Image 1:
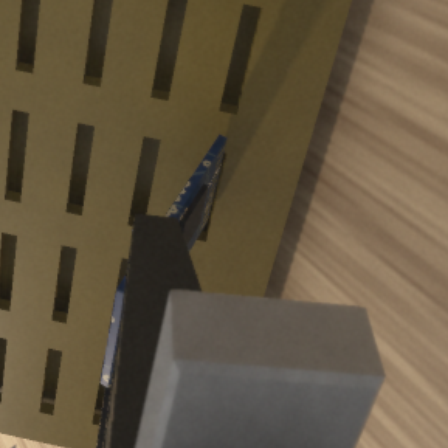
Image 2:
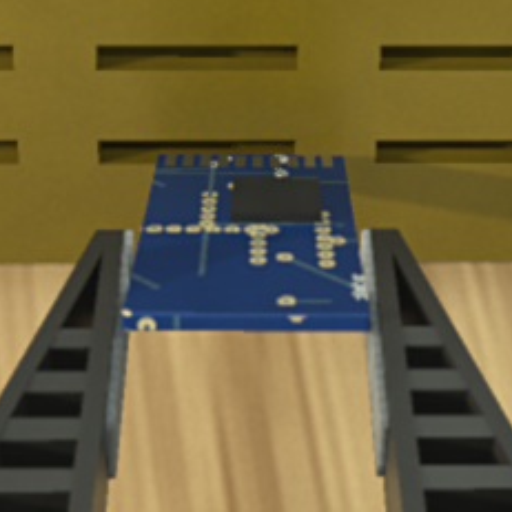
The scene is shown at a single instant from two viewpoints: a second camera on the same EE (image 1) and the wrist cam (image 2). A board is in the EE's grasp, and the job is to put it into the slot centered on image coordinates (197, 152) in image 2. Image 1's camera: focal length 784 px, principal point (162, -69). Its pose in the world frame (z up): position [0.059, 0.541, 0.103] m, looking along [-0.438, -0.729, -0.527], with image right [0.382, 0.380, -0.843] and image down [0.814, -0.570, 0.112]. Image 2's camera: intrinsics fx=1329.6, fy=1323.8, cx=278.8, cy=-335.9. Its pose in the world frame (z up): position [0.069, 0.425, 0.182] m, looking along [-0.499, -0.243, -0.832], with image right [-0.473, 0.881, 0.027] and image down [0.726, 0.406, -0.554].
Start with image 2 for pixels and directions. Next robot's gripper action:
Swing the board's rear end 18.8° farther from the camera, pivoting on its tip. Move the board 6.3 mm left. Then guide it straight in.
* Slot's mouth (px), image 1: (207, 197)
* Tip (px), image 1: (213, 178)
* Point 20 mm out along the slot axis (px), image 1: (199, 280)
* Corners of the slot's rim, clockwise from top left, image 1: (210, 149), (227, 153), (206, 241), (189, 238)
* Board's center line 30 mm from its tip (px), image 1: (142, 292)
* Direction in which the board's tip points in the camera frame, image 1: [0.43, -0.35, 0.83]
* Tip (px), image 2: (250, 160)
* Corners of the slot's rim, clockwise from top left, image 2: (97, 140), (296, 139), (296, 163), (98, 164)
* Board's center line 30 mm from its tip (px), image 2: (247, 273)
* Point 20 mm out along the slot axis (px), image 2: (190, 278)
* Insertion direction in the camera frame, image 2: [-0.02, -0.30, 0.95]
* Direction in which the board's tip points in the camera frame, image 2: [-0.01, 0.02, 1.00]
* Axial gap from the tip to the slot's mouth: 1.5 mm
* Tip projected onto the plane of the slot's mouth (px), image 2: (250, 152)
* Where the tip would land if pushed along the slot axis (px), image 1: (214, 173)

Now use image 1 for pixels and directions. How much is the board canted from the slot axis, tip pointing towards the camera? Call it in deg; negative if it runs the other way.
-1.1

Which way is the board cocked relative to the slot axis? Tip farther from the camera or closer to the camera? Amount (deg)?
Farther, 1.1°
